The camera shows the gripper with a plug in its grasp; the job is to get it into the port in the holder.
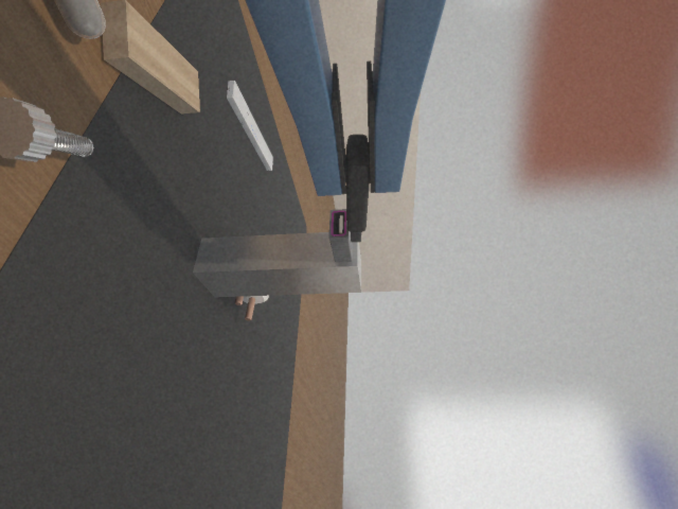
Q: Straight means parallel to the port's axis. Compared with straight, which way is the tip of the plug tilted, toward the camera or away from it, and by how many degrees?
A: Away from the camera, 5°
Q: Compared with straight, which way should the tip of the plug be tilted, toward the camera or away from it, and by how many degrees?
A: Toward the camera, 5°
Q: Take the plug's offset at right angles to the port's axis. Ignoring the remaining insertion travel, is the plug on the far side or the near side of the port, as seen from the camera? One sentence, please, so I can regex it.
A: It is on the near side.
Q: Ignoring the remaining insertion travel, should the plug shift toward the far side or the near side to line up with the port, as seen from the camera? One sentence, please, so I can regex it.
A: It should shift toward the far side.
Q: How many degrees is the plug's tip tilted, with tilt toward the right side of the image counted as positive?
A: -5°
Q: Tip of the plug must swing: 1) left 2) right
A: 2
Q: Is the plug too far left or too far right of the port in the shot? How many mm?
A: Right, 7 mm
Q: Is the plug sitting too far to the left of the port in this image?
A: No
